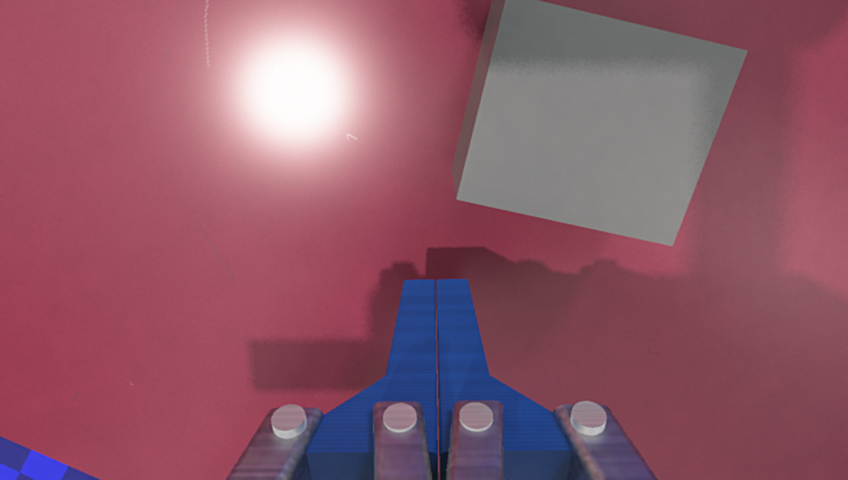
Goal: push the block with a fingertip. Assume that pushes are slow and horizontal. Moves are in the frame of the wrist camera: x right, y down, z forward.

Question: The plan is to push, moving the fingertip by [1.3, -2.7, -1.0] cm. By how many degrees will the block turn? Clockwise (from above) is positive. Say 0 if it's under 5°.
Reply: 13

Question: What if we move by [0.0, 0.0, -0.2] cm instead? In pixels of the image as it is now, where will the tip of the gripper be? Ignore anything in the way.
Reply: [436, 310]

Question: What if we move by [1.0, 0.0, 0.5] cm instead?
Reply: [484, 306]

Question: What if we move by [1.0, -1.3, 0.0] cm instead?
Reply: [486, 243]

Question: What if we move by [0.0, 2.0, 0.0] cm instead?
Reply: [436, 410]
